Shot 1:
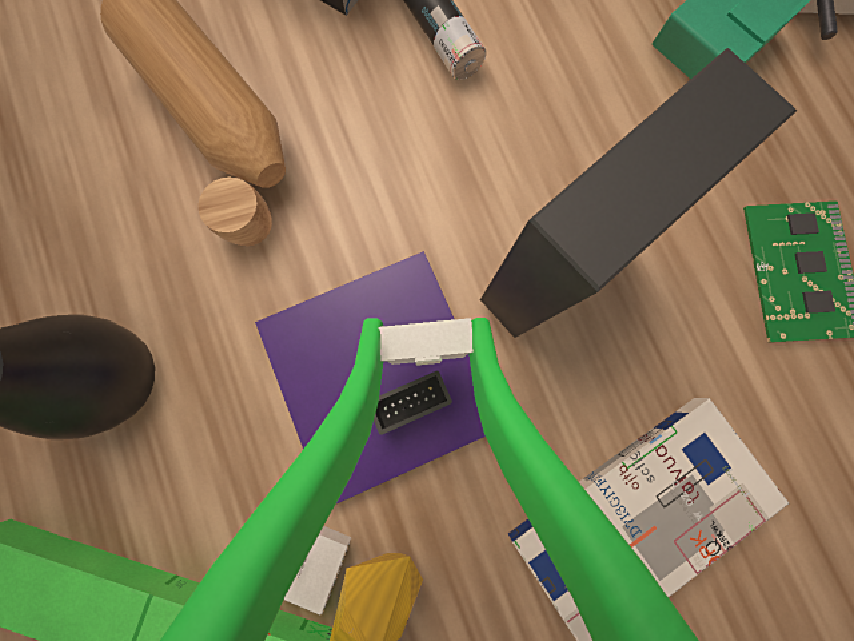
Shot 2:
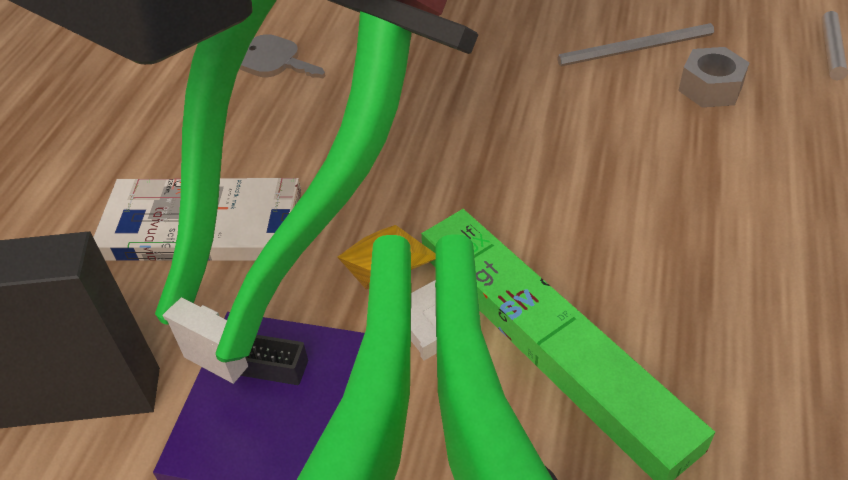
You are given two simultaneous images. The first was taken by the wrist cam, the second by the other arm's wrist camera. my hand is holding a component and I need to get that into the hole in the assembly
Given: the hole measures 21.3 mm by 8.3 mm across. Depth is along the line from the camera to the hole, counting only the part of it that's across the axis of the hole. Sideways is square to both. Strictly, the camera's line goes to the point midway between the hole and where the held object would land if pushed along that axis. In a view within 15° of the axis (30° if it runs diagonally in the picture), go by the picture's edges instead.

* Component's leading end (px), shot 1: x=426, y=348
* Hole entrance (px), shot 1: x=409, y=402
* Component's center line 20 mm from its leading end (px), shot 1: x=426, y=340
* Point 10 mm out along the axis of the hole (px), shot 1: x=407, y=403
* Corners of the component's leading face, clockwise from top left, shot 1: x=390, y=338, x=460, y=331, x=463, y=357, x=392, y=364
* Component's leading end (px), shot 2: x=216, y=362
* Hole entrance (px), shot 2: x=265, y=350
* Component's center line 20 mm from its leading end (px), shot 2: x=201, y=325
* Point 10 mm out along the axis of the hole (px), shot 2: x=260, y=332
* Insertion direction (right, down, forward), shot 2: [0.05, 0.67, 0.74]
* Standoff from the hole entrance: 7.8 mm
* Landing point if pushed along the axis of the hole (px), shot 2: x=221, y=375
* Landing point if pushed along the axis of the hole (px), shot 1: x=426, y=350
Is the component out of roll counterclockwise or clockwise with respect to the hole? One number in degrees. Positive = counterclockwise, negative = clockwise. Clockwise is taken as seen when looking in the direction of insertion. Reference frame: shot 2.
-18
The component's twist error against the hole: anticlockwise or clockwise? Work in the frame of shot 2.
The twist error is clockwise.
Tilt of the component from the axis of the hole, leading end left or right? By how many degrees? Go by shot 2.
0°
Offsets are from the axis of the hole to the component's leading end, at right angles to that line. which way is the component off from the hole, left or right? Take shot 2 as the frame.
left
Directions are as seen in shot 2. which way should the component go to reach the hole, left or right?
right
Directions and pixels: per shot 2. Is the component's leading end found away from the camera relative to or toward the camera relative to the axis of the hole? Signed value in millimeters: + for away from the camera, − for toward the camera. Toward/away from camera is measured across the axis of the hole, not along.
-3.3
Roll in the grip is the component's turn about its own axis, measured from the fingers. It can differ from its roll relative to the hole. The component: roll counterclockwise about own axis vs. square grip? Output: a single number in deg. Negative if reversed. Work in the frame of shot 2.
5
